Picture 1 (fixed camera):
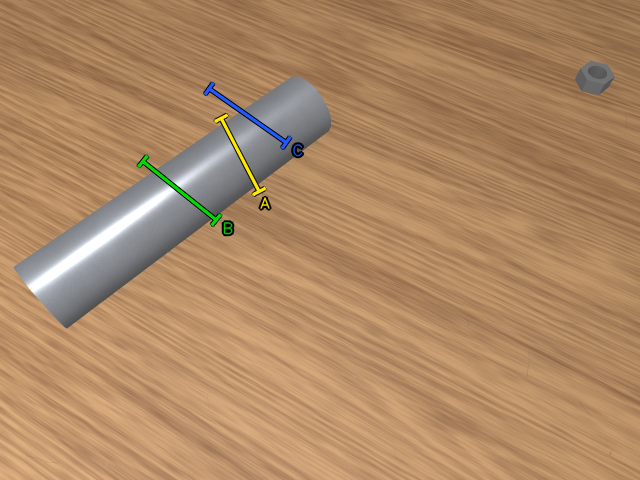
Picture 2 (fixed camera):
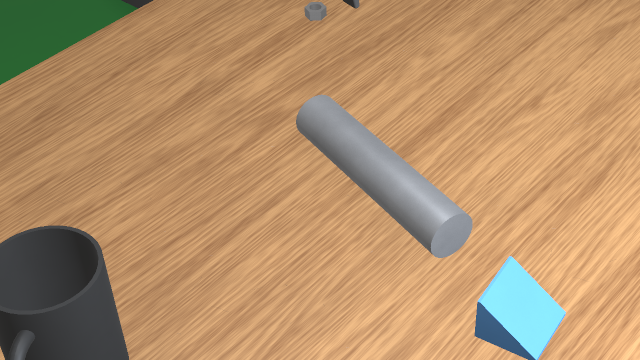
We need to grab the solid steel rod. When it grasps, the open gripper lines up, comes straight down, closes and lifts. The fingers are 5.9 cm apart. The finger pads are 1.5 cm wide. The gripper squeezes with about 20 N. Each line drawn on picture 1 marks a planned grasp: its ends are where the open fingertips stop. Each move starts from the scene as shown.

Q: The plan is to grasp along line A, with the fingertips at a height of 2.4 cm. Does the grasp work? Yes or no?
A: No

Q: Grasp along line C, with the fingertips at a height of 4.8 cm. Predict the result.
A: The fingers miss it, and close on air.

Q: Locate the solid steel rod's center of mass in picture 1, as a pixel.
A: (188, 191)
